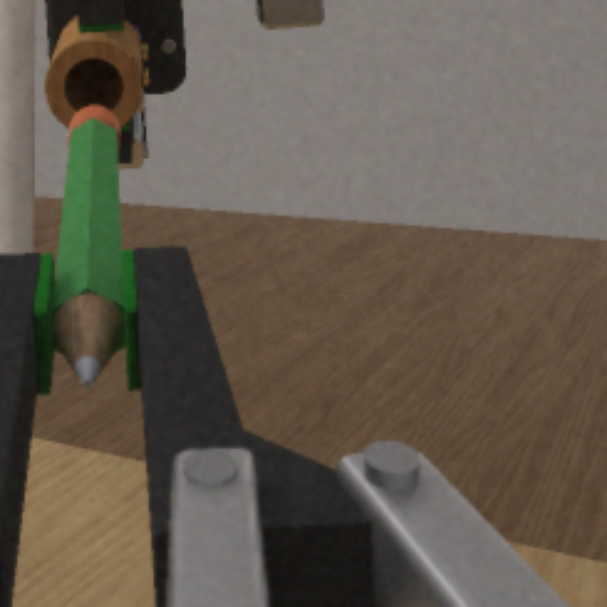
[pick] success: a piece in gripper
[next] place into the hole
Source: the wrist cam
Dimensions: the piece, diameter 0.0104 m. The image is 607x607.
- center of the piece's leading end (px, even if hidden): (94, 128)
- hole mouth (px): (93, 87)
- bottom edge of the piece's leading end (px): (94, 148)
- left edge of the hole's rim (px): (64, 87)
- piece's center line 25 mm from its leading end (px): (93, 168)
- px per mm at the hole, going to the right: 4.6
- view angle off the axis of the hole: 13 degrees
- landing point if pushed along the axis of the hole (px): (96, 114)

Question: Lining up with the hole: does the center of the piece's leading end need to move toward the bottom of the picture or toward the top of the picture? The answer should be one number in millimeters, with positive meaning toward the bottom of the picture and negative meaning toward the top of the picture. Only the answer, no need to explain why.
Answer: -6.0

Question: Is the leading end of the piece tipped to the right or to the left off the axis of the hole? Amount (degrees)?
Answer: 1 degree left

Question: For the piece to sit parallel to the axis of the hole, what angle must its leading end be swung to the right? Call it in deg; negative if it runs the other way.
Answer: 1

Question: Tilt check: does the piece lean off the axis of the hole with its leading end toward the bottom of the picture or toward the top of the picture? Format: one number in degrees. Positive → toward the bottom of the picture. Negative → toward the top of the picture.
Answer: -1
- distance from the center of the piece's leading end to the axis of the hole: 6.0 mm
